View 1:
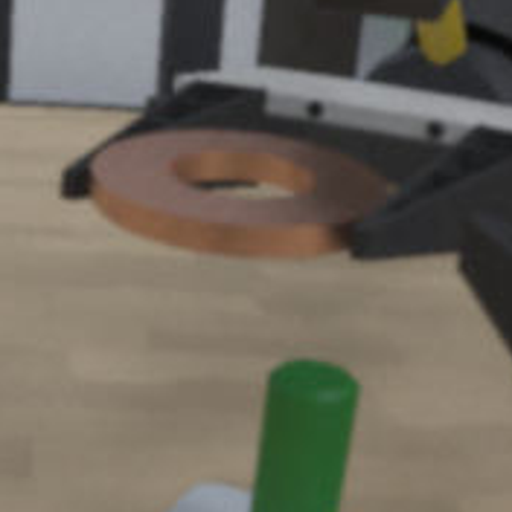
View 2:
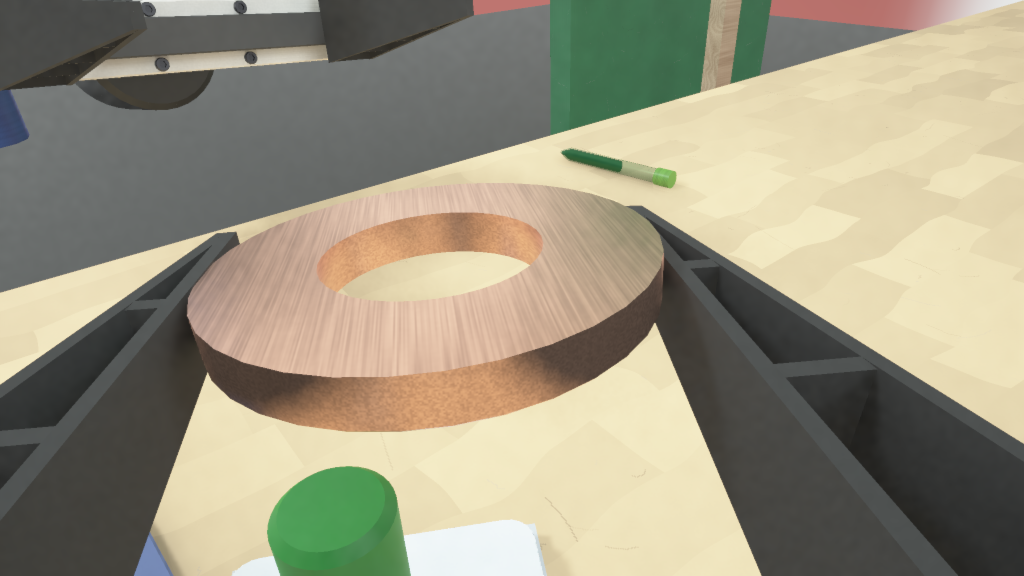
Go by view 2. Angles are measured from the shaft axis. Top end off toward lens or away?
away
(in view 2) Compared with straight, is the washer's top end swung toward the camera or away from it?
The top end is swung away from the camera.
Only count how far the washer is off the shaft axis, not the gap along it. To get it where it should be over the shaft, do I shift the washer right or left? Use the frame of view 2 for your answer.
left
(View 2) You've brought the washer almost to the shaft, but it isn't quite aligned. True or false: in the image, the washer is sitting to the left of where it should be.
False
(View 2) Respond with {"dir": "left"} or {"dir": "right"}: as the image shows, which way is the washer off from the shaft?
{"dir": "right"}
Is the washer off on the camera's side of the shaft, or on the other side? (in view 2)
the other side
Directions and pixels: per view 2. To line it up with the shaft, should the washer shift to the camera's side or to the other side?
the camera's side
